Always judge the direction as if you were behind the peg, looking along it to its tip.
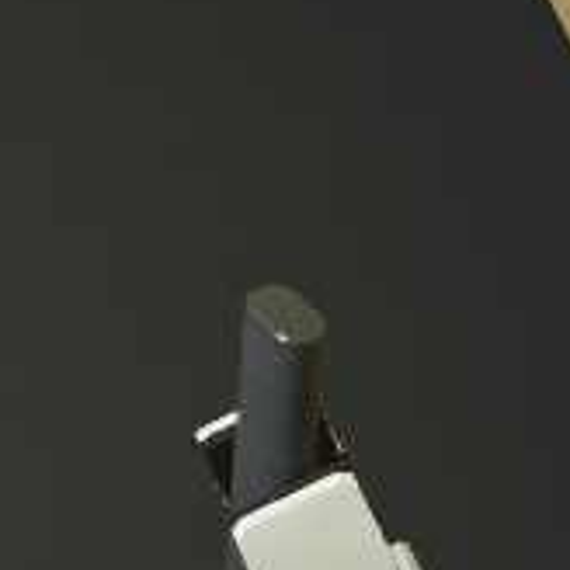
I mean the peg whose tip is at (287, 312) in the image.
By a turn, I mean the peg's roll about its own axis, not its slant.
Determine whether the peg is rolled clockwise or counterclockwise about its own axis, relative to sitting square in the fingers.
Clockwise
